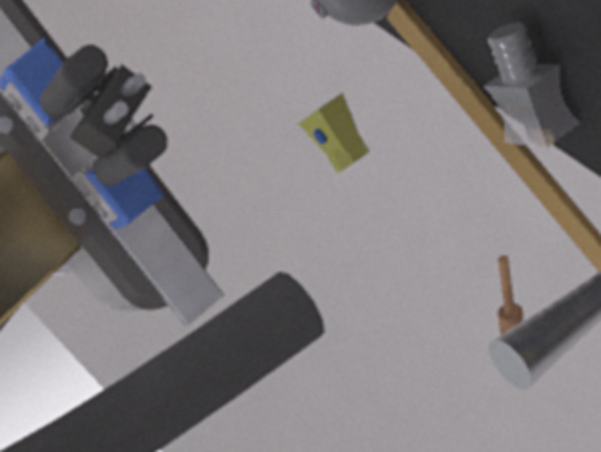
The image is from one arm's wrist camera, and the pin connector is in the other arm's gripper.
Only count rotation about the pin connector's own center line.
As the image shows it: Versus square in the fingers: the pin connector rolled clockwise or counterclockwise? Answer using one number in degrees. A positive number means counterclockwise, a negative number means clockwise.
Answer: +18
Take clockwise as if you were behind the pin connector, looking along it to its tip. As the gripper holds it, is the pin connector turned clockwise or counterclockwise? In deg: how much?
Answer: clockwise, 18 degrees
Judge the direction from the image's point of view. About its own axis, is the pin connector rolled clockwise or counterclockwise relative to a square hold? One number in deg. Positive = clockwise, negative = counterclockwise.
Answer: -18
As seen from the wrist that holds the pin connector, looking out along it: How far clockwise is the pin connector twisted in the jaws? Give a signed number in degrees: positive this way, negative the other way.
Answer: +18
